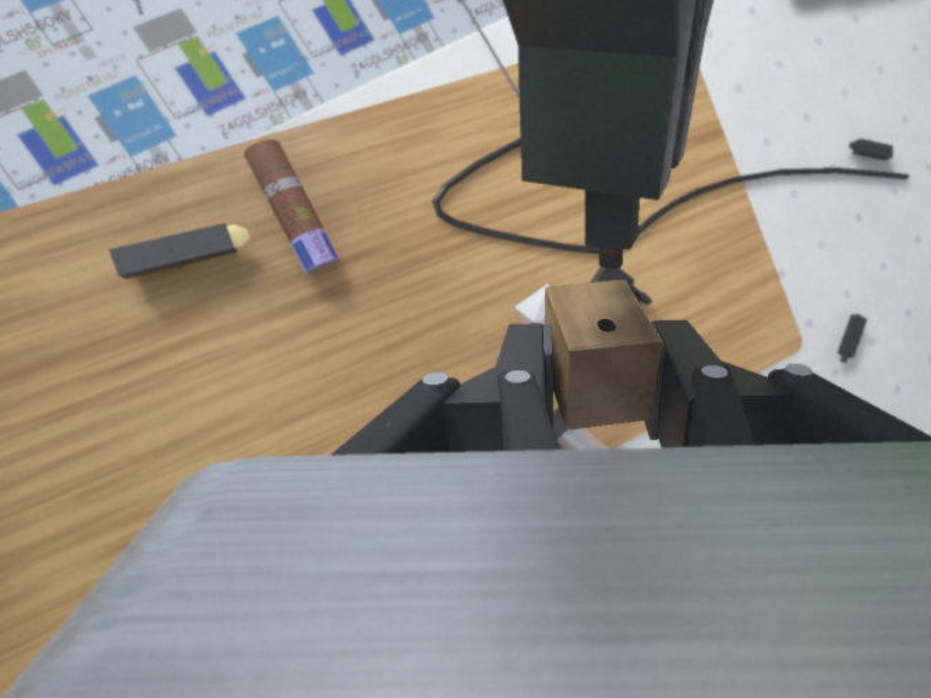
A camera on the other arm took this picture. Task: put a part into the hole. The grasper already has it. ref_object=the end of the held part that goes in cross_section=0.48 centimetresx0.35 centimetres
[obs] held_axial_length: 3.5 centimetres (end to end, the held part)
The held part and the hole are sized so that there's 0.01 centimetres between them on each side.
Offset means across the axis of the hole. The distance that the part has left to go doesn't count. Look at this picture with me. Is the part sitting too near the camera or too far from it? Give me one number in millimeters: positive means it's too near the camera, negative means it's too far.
-1.4 mm

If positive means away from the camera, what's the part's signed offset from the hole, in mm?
+1.4 mm

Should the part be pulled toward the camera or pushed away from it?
pulled

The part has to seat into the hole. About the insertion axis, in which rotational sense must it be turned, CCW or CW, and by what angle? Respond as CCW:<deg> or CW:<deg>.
CW:60

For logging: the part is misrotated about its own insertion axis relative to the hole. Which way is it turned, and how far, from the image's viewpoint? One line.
counterclockwise 60 degrees

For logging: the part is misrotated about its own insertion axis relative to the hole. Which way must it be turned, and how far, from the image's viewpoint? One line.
clockwise 60 degrees

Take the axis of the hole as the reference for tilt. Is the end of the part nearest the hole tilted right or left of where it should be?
right
